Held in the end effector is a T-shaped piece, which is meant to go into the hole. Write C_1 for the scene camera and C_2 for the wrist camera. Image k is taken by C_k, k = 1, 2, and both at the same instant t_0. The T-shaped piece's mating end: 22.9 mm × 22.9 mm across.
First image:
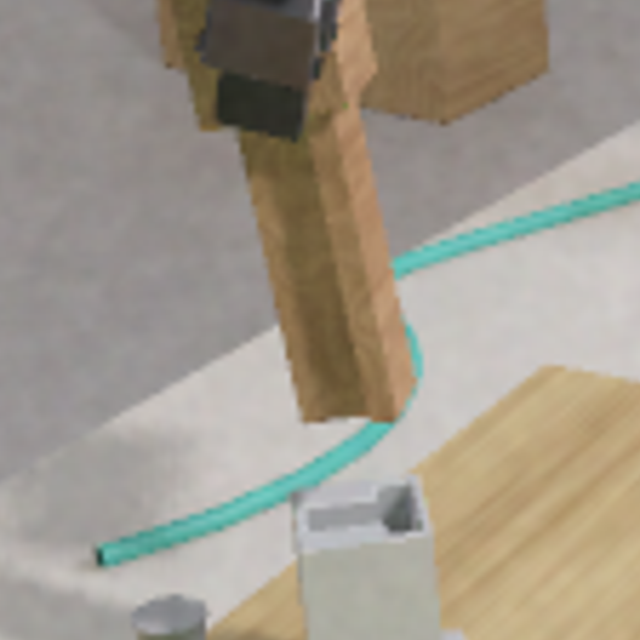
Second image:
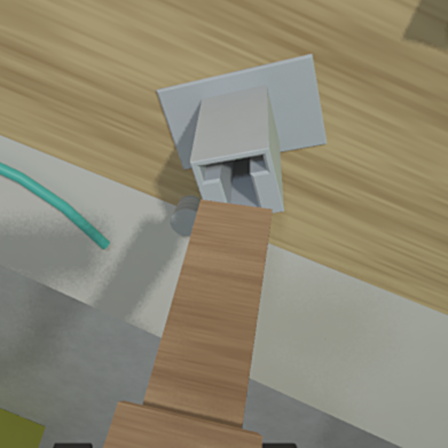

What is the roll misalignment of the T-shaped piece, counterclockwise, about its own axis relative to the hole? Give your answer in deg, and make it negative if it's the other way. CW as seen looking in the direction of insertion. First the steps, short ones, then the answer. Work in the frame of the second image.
Across its leading end, its midline runs from [203, 222] to [268, 231]
Matched to the hole, that would run from [204, 228] to [267, 225]
So it's rolled about 16° clockwise
Answer: -16
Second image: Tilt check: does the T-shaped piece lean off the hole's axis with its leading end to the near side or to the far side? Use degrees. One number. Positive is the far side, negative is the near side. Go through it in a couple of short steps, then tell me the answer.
Leading end at [235, 226]
50 mm back along its center line: [206, 365]
If it were straight, that would be at [228, 354]
The difference has a component of 16.1 px to the far side
At about 2.36 px/mm, that's 16.1 / 2.36 = 6.8 mm
Its back end leans asin(6.8 / 50) = 8° that way, so its leading end points to the near side
Answer: -8
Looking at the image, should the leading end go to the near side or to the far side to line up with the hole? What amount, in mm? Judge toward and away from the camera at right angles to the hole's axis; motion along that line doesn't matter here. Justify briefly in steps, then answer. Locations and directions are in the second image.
The second image: leading end at [235, 226], hole at [237, 187]
The first image: leading end at [357, 410], hole at [359, 511]
Let g be the gap along the axis, d the offset away from the second image's camera, and s the offset to the right in the second image
s ≈ -0.2 mm
In the second image it looks 13.2 mm out along the axis: 0.59 g + 0.81 d = 13.2
In the first image it looks 21.9 mm out along the axis: 0.89 g + 0.1 d - 0.45 s = 21.9
Solving: g = 24.7 mm, d = -1.7 mm
Answer: far side, 1.7 mm
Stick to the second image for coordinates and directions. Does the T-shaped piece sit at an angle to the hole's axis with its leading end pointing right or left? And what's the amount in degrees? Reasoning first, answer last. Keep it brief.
Leading end at [235, 226]
50 mm back along its center line: [206, 365]
If it were straight, that would be at [228, 354]
The difference has a component of 21.8 px left
At about 3.87 px/mm, that's 21.8 / 3.87 = 5.6 mm
Its back end leans asin(5.6 / 50) = 6° that way, so its leading end points right
Answer: right, 6°
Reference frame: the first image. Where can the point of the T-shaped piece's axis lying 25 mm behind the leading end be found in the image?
[334, 302]
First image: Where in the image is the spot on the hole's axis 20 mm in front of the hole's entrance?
[351, 430]
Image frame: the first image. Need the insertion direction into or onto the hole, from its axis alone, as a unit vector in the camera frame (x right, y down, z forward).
[0.06, 0.91, 0.41]
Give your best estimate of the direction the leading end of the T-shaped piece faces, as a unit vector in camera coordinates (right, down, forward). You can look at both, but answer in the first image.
[0.18, 0.94, 0.28]
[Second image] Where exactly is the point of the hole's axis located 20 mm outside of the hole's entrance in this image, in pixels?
[236, 221]
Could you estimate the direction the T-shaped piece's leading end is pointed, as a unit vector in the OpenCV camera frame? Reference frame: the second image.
[0.25, -0.66, 0.70]
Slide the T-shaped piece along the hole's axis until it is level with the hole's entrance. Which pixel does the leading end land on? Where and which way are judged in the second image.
[237, 183]
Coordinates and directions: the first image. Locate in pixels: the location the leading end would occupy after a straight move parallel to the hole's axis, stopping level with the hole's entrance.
[367, 510]
